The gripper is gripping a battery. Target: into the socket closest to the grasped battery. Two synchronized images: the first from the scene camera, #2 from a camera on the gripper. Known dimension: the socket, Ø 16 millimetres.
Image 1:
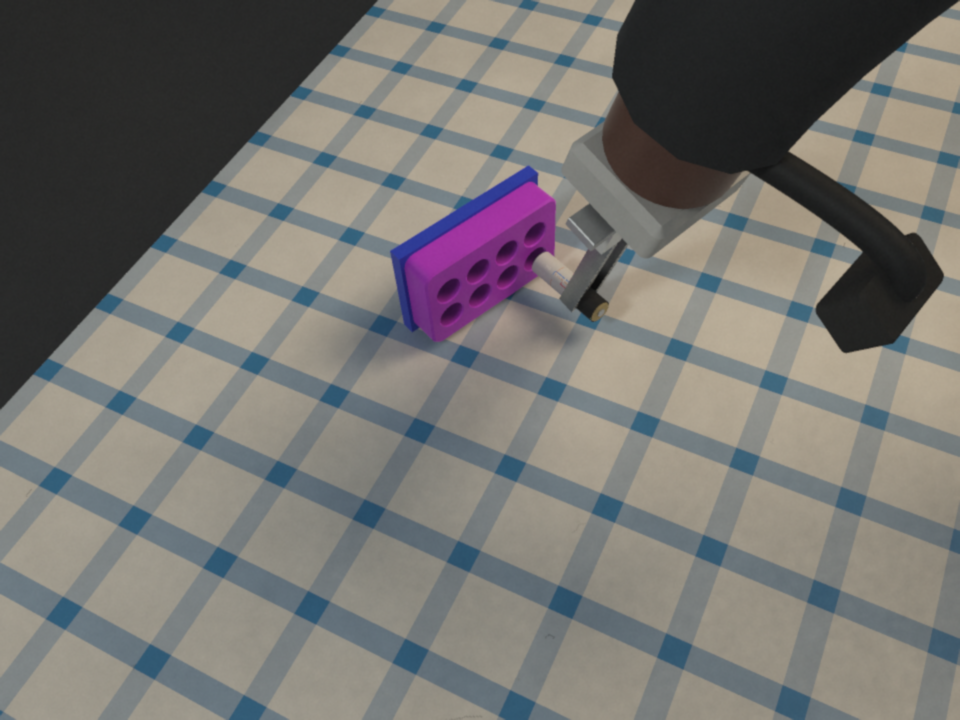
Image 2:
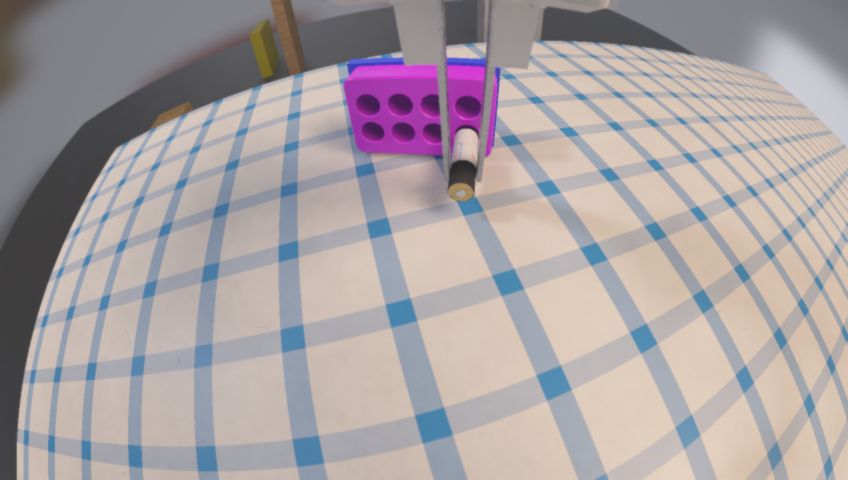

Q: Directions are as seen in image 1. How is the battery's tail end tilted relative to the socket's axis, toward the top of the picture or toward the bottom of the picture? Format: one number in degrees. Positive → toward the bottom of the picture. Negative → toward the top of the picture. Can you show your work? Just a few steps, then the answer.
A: Tip at (540, 261)
50 mm back along its center line: (600, 312)
If it were straight, that would be at (600, 311)
The difference has a component of 0.3 px toward the bottom of the picture
At about 1.8 px/mm, that's 0.3 / 1.8 = 0.2 mm
Its tail end leans asin(0.2 / 50) = 0° that way
So: 0
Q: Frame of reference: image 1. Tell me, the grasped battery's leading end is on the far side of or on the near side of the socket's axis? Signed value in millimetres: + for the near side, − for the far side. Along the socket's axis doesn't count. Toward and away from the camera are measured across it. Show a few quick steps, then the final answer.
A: Image 1: tip at (540, 261), socket at (535, 259)
Image 2: tip at (466, 137), socket at (466, 136)
Let g be the gap along the axis, d the offset away from image 1's camera, and s the offset downward in image 1
s ≈ -1.0 mm
In image 1 it looks 3.4 mm out along the axis: 0.87 g + 0.5 d = 3.4
In image 2 it looks -0.1 mm across the axis (right is positive): 0.55 d - 0.83 s = -0.1
Solving: g = 4.9 mm, d = -1.7 mm
So: 1.7
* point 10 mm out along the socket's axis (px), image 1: (546, 268)
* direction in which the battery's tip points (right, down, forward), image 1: [-0.63, -0.61, 0.47]
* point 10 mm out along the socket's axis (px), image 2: (466, 145)
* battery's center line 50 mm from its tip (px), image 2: (460, 192)
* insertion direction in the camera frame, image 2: [0.15, -0.78, 0.60]
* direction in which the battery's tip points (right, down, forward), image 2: [0.15, -0.79, 0.60]
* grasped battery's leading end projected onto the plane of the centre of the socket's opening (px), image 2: (466, 133)
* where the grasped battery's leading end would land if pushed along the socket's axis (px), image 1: (535, 257)
